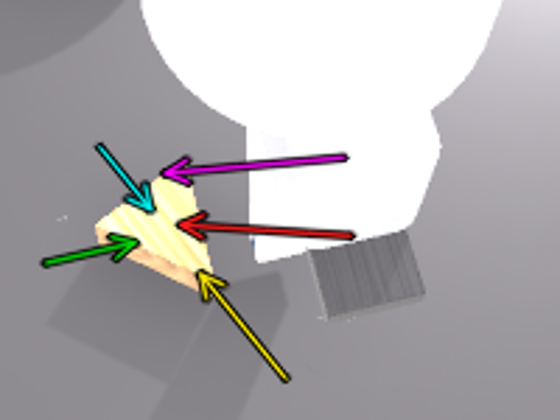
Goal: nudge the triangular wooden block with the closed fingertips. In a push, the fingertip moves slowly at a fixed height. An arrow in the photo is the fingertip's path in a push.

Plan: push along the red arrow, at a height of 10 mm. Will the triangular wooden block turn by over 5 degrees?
No.
